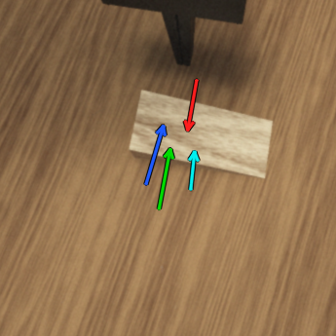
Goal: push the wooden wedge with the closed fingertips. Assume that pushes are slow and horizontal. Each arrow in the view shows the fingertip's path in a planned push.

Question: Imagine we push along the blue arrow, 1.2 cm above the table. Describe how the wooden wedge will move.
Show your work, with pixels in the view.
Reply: The push goes from (146, 183) to (163, 126).
In the view, it goes mostly up.
The center of mass is at (186, 133).
The push's line passes left of the center of mass.
Pushing up, left of the center of mass, turns it clockwise.
Answer: It slides, and turns clockwise by about 25° (seen from above).
